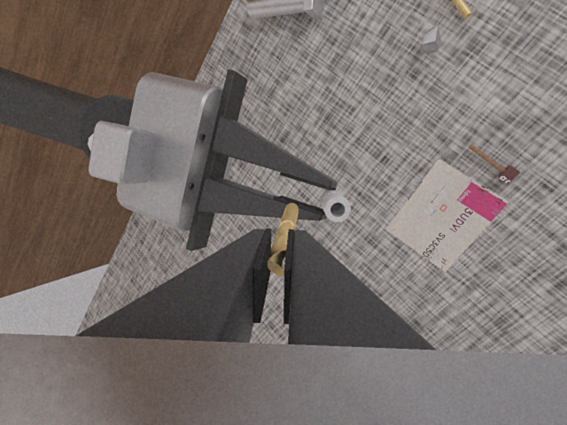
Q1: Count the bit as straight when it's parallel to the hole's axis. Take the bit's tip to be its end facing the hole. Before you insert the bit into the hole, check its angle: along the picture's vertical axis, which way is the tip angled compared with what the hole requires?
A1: Up
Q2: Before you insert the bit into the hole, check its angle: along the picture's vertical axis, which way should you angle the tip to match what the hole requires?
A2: Down
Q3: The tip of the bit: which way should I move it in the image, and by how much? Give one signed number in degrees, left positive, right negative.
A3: 2.3°
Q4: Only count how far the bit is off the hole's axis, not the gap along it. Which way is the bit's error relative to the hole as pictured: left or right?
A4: Left
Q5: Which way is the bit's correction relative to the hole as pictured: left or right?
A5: Right
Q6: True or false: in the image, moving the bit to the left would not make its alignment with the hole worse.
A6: False
